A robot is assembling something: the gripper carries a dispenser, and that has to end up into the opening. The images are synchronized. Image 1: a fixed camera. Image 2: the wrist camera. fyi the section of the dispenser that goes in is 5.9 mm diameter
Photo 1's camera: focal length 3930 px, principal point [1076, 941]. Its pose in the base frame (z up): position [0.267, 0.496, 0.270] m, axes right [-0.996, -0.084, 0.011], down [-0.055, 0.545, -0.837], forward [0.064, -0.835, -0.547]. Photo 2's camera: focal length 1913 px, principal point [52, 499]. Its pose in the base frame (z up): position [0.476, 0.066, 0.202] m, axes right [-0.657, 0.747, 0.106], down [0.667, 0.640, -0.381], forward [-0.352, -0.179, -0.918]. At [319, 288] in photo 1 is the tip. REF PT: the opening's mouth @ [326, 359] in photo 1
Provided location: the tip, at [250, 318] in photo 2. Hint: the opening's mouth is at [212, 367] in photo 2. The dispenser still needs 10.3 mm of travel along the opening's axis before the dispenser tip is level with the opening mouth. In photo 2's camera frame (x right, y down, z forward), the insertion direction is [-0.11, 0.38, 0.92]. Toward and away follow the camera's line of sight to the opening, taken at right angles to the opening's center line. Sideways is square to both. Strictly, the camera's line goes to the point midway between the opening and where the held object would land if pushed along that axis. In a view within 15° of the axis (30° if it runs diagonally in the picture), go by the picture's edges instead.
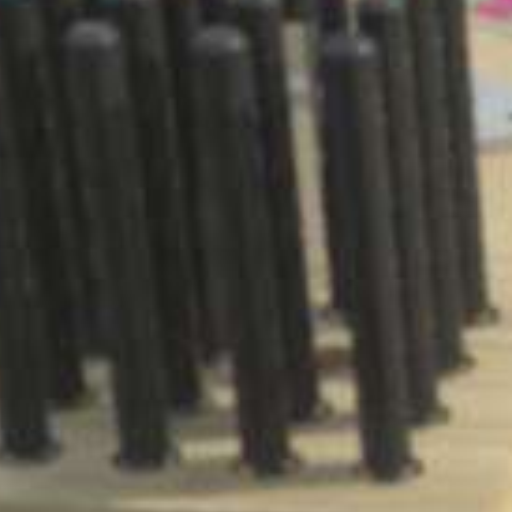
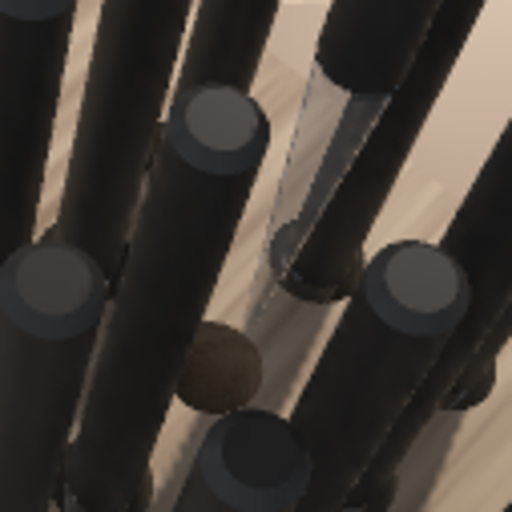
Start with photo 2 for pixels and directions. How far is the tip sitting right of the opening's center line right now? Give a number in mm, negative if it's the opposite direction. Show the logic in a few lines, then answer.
Tip at [250, 318], opening at [212, 367]
Gap along the axis ≈ 10.3 mm
Pushed straight in, it lands at [226, 373]
Its miss has a component of 15.3 px right
Scale that way ≈ 11.41 px/mm
Offset = 15.3 / 11.41 = 1.3 mm
Final answer: 1.3
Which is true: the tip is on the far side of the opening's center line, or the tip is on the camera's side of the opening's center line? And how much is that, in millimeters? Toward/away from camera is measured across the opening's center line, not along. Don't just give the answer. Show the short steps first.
Photo 2: tip at [250, 318], opening at [212, 367]
Photo 1: tip at [319, 288], opening at [326, 359]
Let g be the gap along the axis, d the offset away from photo 2's camera, and s the offset to the right in photo 2
s ≈ 1.3 mm
In photo 2 it looks 4.9 mm out along the axis: 0.48 g + 0.88 d - 0.01 s = 4.9
In photo 1 it looks 8.8 mm out along the axis: 0.91 g + 0.02 d - 0.41 s = 8.8
Solving: g = 10.3 mm, d = 0.0 mm
Final answer: 0.0 mm
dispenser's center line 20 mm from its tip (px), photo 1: [304, 139]
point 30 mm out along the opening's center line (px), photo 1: [304, 137]
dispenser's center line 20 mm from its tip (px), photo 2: [305, 189]
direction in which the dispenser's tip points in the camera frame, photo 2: [-0.11, 0.38, 0.92]
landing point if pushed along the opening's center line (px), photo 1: [327, 363]
